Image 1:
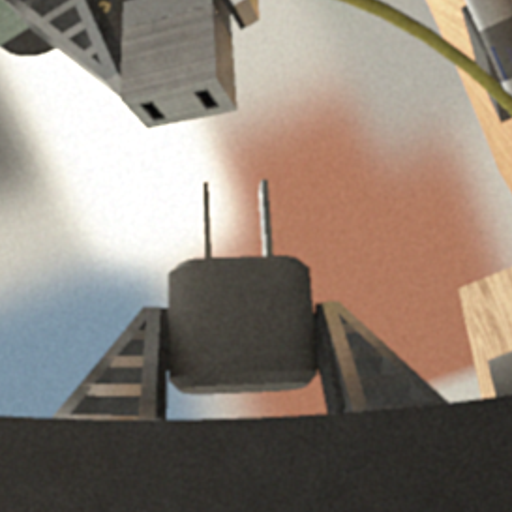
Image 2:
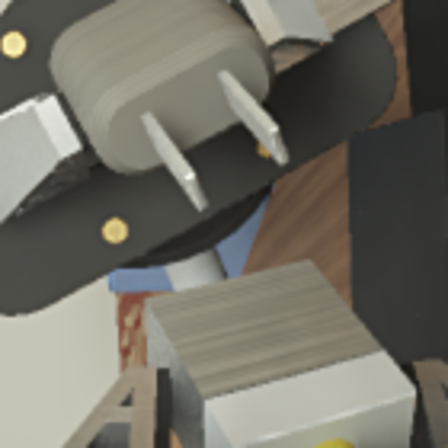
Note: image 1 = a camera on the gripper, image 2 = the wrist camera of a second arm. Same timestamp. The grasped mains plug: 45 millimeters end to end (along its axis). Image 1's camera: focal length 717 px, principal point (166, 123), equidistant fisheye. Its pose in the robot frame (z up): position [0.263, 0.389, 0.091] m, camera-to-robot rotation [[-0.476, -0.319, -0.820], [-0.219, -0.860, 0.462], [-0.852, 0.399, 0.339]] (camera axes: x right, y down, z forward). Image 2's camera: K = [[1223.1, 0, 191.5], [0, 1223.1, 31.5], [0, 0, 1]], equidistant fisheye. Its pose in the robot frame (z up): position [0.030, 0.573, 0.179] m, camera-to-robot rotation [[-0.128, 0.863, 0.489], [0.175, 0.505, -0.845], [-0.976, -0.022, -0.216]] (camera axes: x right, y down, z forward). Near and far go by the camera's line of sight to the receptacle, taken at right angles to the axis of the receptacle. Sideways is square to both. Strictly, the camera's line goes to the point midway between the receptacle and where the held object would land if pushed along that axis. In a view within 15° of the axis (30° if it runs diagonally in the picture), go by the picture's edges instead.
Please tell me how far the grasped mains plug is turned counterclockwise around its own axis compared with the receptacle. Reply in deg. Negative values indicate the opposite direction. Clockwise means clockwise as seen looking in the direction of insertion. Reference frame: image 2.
-21
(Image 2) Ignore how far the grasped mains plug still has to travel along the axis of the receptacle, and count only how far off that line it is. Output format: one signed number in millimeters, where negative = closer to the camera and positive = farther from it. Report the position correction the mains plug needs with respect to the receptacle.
7.0
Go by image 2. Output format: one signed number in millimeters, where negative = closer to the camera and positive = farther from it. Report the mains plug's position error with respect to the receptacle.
-7.0
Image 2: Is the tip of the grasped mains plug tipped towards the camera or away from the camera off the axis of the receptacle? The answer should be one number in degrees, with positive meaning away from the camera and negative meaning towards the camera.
1
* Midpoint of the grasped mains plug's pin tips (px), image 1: (234, 185)
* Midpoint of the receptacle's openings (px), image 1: (179, 105)
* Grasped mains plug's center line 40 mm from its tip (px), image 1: (243, 367)
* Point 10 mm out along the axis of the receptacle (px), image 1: (180, 146)
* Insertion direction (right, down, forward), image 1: [0.00, -0.87, 0.50]
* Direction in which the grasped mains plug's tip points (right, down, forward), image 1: [-0.01, -0.87, 0.49]
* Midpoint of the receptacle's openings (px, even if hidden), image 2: (229, 323)
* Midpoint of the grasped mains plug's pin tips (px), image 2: (239, 170)
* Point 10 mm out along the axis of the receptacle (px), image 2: (200, 280)
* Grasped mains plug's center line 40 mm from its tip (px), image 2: (142, 47)
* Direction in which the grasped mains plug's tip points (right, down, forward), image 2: [0.36, 0.40, -0.85]
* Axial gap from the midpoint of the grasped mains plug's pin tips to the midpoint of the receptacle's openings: 15.4 mm
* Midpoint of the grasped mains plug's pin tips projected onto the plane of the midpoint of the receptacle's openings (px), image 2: (287, 230)
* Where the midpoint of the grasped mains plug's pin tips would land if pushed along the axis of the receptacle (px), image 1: (231, 124)
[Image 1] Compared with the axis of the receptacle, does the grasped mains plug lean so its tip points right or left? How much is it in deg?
0°
